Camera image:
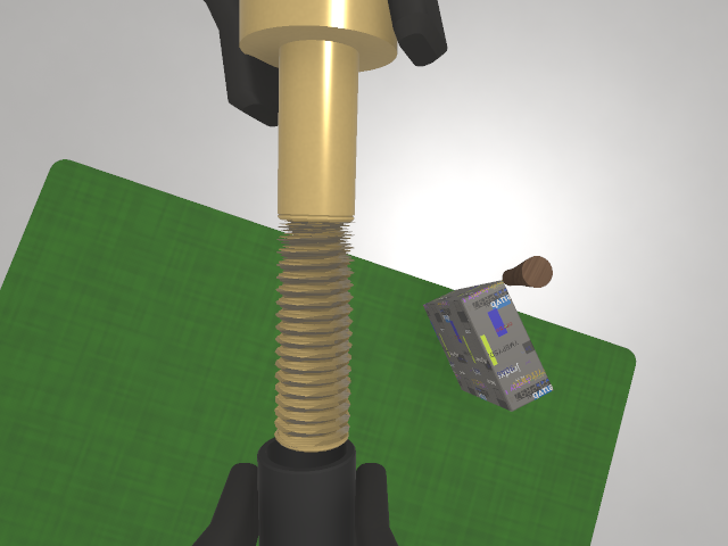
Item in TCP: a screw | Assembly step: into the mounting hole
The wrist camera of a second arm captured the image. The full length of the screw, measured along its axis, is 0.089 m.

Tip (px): (312, 436)
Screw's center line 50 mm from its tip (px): (316, 198)
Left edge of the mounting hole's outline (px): (265, 450)
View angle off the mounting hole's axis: 66°
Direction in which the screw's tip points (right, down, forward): [-0.03, 0.99, 0.11]
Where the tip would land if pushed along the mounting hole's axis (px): (312, 444)
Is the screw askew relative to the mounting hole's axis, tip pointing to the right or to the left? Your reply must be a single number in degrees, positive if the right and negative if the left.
-1
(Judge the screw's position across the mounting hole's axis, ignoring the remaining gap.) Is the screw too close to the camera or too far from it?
Too far
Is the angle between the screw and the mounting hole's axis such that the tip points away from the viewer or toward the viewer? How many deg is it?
Away, 1°
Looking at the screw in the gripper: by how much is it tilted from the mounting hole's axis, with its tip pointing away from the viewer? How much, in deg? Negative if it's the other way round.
+1
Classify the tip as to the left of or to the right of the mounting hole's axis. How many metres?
Right, 0.0011 m
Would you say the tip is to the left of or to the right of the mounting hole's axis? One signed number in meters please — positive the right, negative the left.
+0.0011
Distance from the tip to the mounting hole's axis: 0.0025 m
